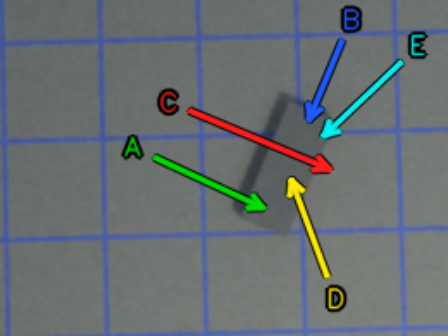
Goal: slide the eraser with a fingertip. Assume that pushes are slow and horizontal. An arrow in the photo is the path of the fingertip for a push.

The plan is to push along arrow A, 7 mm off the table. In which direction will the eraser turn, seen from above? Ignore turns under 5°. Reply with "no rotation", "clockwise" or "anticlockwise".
anticlockwise

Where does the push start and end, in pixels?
From (155, 157) to (262, 207)
